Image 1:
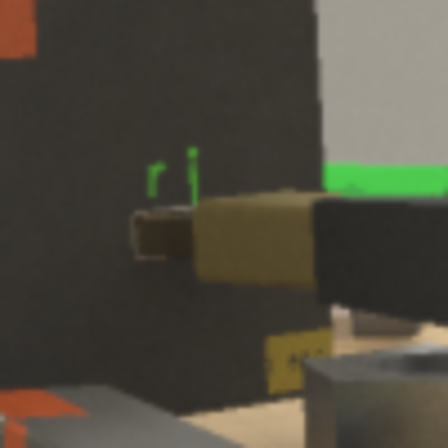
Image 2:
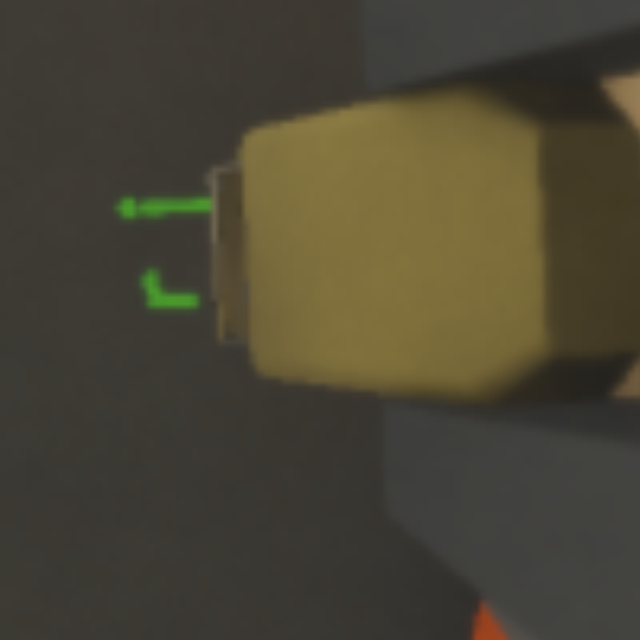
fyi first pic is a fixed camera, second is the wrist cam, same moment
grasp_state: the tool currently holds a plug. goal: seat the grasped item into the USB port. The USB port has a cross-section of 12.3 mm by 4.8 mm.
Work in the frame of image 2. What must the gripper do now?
It's lined up and straight, so guide it straight in.
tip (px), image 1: (174, 231)
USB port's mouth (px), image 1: (173, 231)
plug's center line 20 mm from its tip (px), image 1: (289, 238)
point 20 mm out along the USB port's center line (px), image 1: (287, 238)
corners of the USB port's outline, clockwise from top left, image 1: (134, 215), (209, 207), (211, 246), (136, 255)
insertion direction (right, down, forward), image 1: [-0.62, 0.12, 0.78]
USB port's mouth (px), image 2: (250, 254)
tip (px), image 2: (251, 253)
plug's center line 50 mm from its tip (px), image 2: (576, 240)
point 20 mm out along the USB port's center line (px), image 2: (352, 250)
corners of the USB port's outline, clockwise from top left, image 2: (215, 171), (276, 169), (285, 337), (223, 340)
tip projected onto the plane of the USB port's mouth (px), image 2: (250, 253)
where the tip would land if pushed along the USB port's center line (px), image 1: (174, 231)
